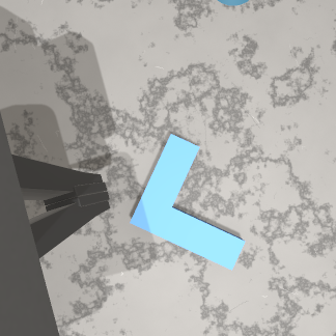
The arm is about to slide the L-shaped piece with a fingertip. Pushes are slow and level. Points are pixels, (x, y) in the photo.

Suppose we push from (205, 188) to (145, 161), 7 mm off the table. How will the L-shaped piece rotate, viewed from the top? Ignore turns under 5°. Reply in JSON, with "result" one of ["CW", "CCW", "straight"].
{"result": "CCW"}
